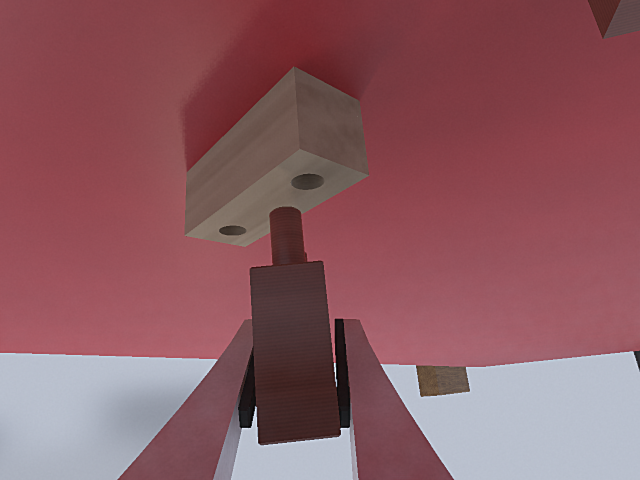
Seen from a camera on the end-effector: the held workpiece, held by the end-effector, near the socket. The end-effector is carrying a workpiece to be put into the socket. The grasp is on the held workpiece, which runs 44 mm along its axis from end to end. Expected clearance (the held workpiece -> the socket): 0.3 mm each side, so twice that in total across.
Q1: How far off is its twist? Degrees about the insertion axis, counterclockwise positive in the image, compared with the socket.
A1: +41
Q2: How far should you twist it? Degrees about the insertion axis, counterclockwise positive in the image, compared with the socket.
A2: -41
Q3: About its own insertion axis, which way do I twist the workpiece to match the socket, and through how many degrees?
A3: Clockwise, through 41 degrees.
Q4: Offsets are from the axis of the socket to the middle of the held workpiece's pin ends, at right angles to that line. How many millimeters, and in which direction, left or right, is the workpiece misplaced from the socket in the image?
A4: 6 mm, right
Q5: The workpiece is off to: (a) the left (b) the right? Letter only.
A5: b
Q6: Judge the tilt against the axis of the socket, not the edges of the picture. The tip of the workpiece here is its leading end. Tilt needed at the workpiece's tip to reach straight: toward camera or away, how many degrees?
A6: Away, 3°
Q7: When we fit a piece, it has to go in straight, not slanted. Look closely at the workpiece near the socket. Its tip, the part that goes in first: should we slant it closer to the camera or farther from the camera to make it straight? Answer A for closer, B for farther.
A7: B
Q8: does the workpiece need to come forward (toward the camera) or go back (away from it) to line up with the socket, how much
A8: forward, 5 mm
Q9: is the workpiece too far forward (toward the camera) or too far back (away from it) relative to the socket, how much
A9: too far back, 5 mm
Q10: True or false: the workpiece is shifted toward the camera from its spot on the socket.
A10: False
